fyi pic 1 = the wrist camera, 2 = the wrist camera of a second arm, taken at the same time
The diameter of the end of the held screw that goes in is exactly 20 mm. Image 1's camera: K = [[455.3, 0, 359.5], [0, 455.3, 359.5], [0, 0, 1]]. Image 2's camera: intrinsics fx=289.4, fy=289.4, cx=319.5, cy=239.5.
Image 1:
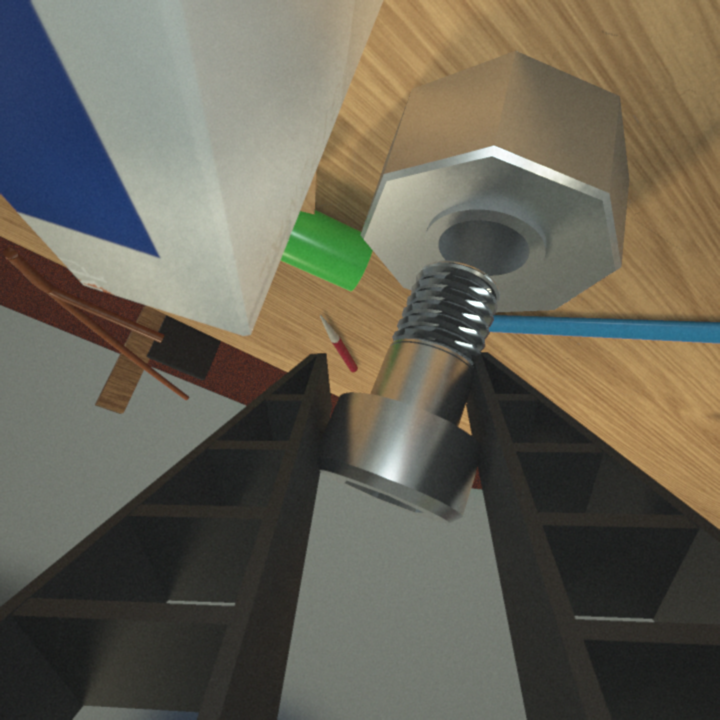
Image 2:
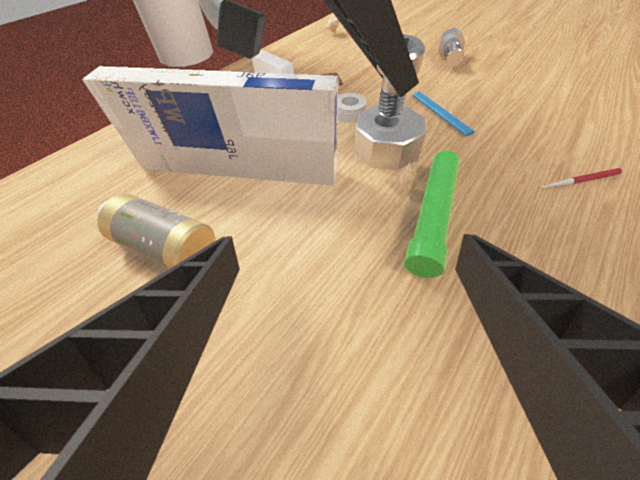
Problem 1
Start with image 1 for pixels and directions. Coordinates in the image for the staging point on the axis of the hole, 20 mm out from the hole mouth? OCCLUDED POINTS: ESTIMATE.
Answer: (466, 323)
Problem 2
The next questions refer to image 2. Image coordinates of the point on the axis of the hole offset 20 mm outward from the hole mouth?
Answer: (390, 97)
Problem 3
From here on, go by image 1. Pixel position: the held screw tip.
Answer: (458, 285)
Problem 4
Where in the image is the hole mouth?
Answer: (482, 250)
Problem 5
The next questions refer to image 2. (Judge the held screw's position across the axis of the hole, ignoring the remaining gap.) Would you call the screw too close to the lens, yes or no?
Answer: Yes
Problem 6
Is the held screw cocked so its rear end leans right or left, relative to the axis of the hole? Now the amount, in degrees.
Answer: right, 2°
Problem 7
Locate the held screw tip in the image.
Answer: (389, 110)
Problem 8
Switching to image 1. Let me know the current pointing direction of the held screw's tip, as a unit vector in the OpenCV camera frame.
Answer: [0.37, -0.87, 0.32]
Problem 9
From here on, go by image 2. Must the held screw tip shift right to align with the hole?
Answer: no
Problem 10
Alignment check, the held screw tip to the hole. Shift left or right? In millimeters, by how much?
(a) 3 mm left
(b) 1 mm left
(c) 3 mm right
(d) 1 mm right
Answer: b
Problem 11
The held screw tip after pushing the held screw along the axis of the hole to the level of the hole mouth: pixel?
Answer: (387, 122)
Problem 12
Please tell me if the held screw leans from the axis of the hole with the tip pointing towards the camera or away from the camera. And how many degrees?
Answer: away, 6°
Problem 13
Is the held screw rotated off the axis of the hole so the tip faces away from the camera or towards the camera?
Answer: away
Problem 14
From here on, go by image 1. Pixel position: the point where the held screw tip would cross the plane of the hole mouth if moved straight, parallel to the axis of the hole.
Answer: (467, 247)
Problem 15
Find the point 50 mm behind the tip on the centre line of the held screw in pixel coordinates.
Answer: (383, 494)
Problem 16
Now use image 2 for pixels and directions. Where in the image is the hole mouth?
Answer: (386, 120)
